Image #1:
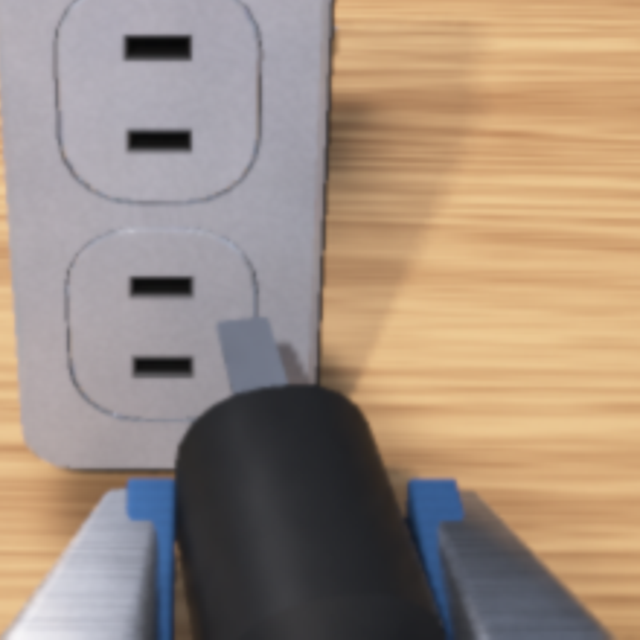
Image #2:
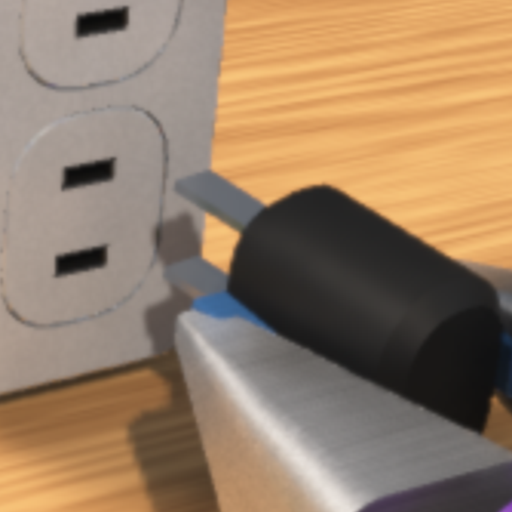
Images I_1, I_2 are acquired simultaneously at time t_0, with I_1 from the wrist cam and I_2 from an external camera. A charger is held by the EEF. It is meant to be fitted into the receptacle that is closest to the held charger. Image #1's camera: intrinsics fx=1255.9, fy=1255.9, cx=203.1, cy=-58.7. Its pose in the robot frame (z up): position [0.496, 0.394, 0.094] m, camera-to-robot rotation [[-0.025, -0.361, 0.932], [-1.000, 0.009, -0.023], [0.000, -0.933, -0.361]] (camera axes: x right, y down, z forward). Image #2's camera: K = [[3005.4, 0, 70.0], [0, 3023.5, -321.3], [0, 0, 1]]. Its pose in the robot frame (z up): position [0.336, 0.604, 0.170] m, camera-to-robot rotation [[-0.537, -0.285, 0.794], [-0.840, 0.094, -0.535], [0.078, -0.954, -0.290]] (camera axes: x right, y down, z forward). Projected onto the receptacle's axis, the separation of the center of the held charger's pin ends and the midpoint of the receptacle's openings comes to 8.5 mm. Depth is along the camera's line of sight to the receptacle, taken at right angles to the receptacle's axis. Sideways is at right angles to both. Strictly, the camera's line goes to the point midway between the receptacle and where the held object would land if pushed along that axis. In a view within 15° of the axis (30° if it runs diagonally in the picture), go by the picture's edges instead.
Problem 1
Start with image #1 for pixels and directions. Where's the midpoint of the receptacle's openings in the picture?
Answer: [161, 327]

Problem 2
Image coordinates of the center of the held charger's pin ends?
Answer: [241, 362]

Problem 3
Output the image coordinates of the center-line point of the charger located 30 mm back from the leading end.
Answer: [293, 565]

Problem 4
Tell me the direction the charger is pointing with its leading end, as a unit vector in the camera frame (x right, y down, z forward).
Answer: [-0.15, -0.39, 0.91]

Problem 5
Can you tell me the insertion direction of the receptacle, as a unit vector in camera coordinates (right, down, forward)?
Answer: [0.00, -0.36, 0.93]

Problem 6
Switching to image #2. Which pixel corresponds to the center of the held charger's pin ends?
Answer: [184, 221]

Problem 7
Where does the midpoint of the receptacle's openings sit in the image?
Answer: [85, 217]

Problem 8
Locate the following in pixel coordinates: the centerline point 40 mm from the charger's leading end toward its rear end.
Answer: [401, 364]

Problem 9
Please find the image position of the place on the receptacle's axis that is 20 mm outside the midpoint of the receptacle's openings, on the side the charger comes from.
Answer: [166, 285]

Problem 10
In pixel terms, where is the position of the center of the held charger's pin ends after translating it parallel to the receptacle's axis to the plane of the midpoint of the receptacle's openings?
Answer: [150, 194]

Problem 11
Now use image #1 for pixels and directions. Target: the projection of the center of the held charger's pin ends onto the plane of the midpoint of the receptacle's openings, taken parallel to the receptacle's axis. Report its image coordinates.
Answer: [239, 319]

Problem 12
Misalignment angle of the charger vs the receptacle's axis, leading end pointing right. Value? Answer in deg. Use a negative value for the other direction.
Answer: -9

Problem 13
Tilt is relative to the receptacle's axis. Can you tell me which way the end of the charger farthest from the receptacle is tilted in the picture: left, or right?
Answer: Right

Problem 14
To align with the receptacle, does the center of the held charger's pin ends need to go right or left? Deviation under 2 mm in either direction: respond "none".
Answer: left

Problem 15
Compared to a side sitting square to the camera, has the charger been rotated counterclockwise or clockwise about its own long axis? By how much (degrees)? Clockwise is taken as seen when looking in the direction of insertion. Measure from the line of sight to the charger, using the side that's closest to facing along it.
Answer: clockwise, 12°

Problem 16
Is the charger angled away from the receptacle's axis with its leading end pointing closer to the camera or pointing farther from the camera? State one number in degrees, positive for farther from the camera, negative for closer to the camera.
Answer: -2

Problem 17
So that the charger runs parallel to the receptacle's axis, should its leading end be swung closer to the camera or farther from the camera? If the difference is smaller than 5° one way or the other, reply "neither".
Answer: neither

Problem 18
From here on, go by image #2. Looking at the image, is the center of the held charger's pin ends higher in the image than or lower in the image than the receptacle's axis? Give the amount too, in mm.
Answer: higher, 8 mm

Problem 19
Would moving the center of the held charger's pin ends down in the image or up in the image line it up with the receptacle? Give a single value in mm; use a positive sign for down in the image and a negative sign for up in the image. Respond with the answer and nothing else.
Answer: 8
